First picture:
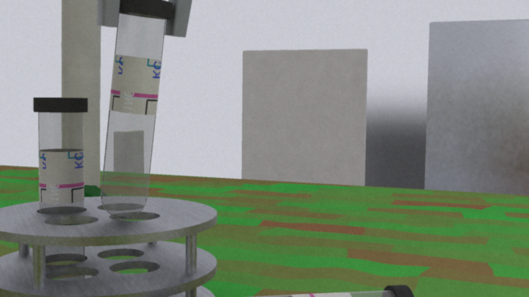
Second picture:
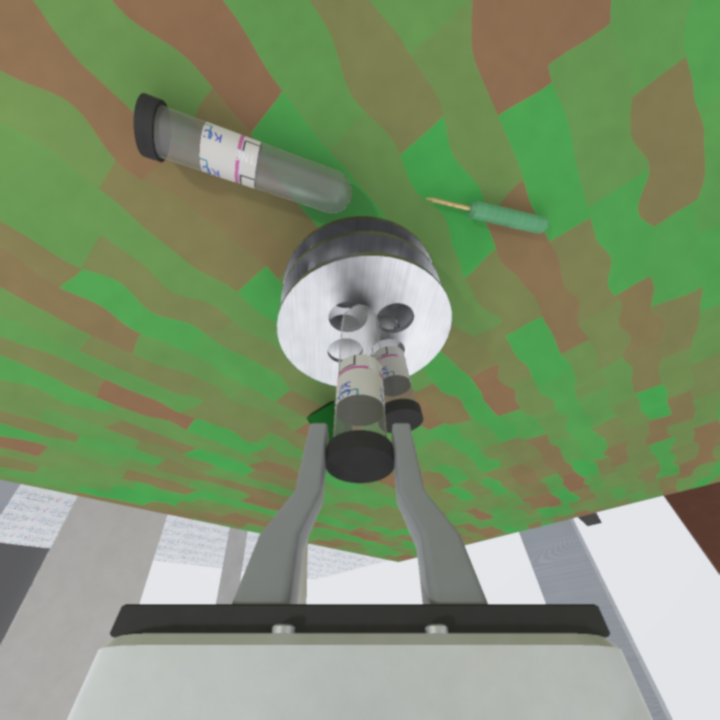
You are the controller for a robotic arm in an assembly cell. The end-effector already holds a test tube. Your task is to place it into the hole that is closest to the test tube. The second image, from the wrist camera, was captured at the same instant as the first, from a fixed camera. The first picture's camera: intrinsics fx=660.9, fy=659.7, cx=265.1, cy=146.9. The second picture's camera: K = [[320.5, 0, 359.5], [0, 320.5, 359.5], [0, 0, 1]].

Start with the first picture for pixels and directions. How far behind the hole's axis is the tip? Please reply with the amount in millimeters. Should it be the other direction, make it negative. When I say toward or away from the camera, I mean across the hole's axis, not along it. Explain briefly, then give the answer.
The first picture: tip at [122, 217], hole at [134, 216]
The second picture: tip at [360, 313], hole at [348, 317]
Let g be the gap along the axis, d the offset away from the first picture's camera, and s the offset to the right in the first picture
s ≈ -5.7 mm
In the first picture it looks -0.5 mm out along the axis: 0.98 g + 0.18 d = -0.5
In the second picture it looks -1.8 mm out along the axis: 0.64 g + 0.72 d - 0.28 s = -1.8
Solving: g = 0.4 mm, d = -5.1 mm
Answer: -5.1

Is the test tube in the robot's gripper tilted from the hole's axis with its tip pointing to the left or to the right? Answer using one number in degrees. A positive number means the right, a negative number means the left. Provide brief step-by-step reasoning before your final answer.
Tip at [122, 217]
50 mm back along its center line: [133, 108]
If it were straight, that would be at [121, 107]
The difference has a component of 11.5 px to the right
At about 2.28 px/mm, that's 11.5 / 2.28 = 5.0 mm
Its back end leans asin(5.0 / 50) = 6° that way, so its tip points to the left
Answer: -6

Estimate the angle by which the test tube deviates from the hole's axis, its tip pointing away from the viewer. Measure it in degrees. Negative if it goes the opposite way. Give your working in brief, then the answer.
If it were straight, the test tube would be seen about 80° from end-on
It's seen about 76° from end-on
Its back end leans 80 - 76 = 4° toward the viewer, so its tip points away from the viewer
Answer: 4
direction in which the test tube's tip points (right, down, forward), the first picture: [-0.12, 0.99, 0.11]
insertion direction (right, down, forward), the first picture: [-0.01, 1.00, 0.07]
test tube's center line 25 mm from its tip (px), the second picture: [360, 339]
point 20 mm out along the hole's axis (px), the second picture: [349, 340]
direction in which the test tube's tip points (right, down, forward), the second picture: [0.00, -0.67, 0.74]
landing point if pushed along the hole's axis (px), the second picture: [359, 313]
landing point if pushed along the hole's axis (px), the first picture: [122, 218]

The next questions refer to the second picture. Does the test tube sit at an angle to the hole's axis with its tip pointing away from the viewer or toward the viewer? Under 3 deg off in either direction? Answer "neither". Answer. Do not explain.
away

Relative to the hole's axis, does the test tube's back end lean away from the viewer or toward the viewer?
toward
